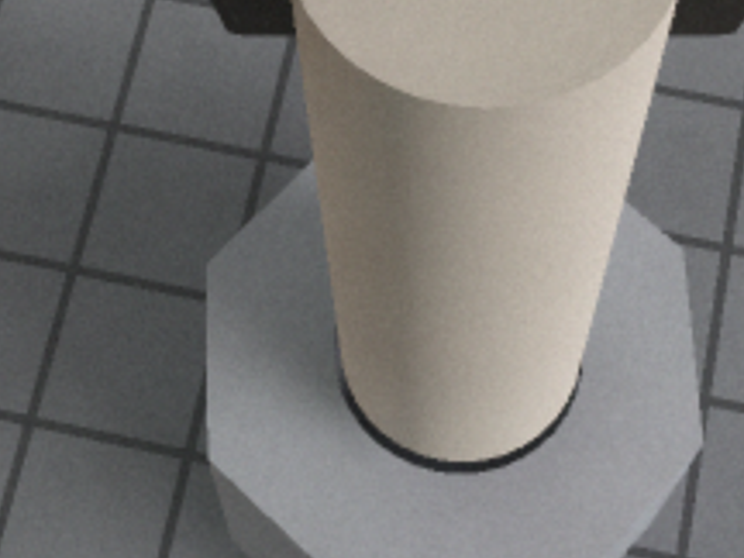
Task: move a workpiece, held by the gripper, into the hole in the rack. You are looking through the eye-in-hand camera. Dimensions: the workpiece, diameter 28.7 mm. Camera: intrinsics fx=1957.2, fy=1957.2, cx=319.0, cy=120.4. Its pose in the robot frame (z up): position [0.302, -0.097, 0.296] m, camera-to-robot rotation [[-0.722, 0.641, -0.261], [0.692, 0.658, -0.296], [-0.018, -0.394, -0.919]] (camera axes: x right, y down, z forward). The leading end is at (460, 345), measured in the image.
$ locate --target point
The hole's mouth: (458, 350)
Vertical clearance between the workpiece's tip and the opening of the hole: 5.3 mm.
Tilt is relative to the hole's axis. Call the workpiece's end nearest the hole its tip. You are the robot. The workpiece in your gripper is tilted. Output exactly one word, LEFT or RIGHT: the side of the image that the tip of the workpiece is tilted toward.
RIGHT
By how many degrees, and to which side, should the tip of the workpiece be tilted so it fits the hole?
2° to the left
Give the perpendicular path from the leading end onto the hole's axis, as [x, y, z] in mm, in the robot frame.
[-0.7, -0.7, 0.0]
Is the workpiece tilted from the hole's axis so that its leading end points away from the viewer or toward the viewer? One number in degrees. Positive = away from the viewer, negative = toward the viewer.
+1
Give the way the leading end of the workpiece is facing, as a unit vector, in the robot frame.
[-0.03, 0.02, -1.00]
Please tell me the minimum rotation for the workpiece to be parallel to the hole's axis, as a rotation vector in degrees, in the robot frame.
[-1, -1, 0]
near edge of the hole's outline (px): (437, 471)
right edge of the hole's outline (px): (581, 372)
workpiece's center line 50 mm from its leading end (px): (469, 198)
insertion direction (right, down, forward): [0.02, 0.39, 0.92]
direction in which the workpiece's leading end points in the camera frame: [0.05, 0.39, 0.92]
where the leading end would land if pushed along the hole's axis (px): (458, 358)
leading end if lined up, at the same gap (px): (460, 338)
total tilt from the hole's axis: 2°
